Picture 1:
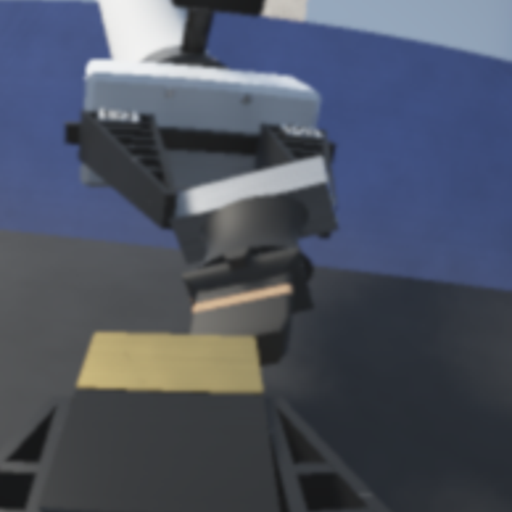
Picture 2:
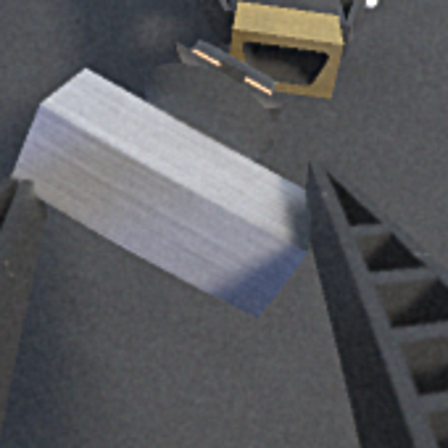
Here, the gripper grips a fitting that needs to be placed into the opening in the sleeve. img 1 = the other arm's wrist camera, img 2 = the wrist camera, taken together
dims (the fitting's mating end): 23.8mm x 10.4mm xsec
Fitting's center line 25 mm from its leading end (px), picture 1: [249, 289]
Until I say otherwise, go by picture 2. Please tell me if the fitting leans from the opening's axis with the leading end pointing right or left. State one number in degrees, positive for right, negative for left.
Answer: 5
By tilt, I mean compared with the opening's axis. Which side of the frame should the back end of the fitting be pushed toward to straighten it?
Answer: Right
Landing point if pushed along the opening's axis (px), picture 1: [245, 375]
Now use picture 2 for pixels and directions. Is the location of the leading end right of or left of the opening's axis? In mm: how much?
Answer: 14.6 mm left
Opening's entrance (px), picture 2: [283, 64]
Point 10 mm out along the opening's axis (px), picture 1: [176, 350]
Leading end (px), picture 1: [243, 354]
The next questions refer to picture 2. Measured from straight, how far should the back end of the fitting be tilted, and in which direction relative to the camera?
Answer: 11°, away from the camera
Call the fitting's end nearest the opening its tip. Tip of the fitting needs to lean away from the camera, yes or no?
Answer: No
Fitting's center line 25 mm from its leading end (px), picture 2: [214, 103]
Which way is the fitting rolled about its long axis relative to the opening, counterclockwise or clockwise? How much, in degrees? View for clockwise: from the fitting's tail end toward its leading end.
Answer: 19 degrees clockwise
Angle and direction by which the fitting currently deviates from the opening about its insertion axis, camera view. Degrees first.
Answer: 19° clockwise
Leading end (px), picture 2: [230, 72]
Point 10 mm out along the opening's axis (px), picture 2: [283, 81]
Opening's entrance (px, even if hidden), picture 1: [174, 374]
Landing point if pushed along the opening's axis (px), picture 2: [233, 57]
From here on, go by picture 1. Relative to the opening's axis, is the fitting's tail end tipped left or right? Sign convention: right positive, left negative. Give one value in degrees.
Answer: 6
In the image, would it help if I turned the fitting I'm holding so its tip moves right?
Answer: Yes
